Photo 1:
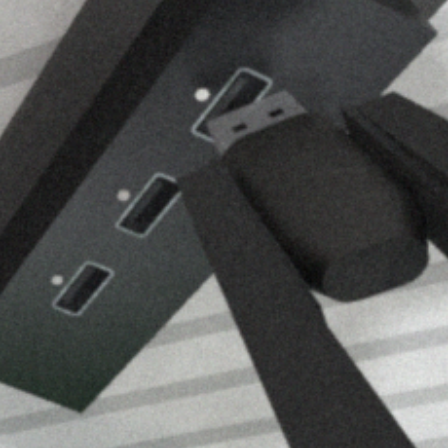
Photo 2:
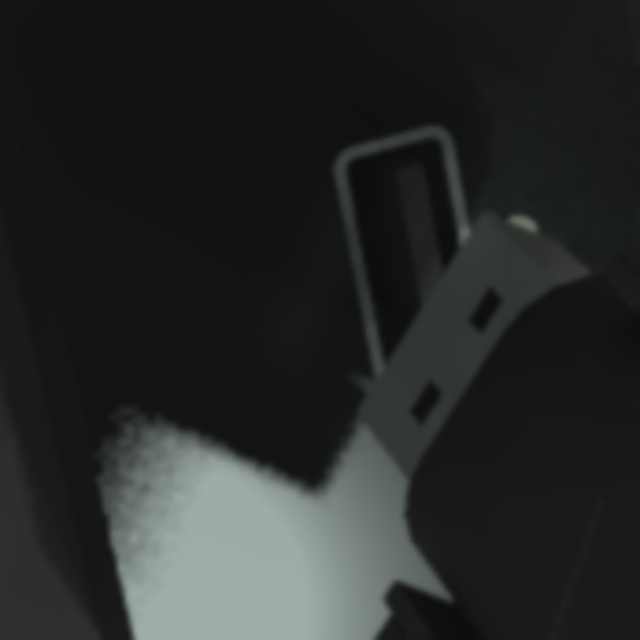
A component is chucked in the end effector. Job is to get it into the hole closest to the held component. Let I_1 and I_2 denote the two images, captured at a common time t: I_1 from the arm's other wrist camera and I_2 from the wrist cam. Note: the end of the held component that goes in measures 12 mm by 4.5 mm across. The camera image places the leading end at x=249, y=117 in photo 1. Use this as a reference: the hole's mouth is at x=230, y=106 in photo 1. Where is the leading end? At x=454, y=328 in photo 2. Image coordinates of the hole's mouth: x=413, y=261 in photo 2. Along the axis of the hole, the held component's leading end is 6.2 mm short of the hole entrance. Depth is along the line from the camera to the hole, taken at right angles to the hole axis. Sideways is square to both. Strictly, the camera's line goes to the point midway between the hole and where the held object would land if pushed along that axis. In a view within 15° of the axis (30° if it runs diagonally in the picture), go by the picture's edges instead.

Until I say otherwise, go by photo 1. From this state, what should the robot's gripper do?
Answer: Swing the component's rear end 8 degrees to the left and 7 degrees further from the camera, pivoting on its leading end. Turn it 39 degrees anticlockwise, as seen from its rear end. Move the component 2 mm to the left and 1 mm further from the camera. Then guide it straight in.
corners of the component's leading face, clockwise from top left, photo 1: x=205, y=121, x=285, y=89, x=293, y=114, x=214, y=145
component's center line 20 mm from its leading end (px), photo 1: x=299, y=178
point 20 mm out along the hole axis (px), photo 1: x=259, y=183
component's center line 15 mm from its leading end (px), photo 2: x=568, y=456
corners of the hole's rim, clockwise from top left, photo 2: x=342, y=160, x=440, y=133, x=482, y=361, x=387, y=385
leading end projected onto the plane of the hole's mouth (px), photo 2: x=417, y=302
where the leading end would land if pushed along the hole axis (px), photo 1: x=240, y=96
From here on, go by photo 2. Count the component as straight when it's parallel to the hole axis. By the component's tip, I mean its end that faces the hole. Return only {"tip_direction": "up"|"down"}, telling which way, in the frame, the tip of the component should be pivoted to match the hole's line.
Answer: {"tip_direction": "down"}
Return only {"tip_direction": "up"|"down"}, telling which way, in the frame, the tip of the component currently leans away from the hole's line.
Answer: {"tip_direction": "up"}
